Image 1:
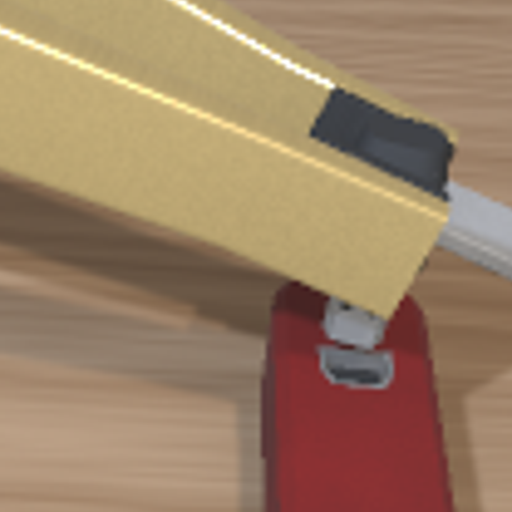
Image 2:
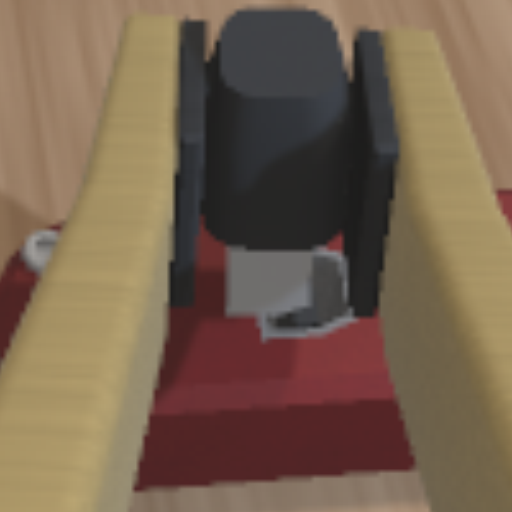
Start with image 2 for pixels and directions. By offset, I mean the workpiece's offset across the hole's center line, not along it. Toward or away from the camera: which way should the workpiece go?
Away from the camera
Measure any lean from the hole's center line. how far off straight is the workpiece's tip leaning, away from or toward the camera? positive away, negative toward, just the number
-5°
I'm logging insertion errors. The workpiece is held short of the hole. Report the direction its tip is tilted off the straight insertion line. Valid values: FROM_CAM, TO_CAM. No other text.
TO_CAM
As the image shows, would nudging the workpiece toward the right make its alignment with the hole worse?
No
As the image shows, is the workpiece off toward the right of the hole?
No
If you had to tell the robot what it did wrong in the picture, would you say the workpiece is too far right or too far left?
I'd say it's too far left.
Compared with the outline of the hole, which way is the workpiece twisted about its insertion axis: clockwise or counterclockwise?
It's twisted clockwise.
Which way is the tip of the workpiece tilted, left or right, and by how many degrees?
Right, 4 degrees
